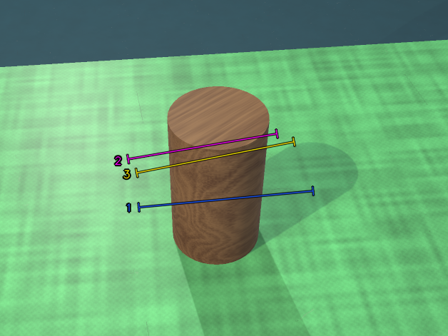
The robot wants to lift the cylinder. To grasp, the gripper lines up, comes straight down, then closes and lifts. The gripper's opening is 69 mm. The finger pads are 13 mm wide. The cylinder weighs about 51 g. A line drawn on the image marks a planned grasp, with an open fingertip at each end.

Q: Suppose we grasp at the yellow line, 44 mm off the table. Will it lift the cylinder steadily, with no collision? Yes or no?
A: Yes
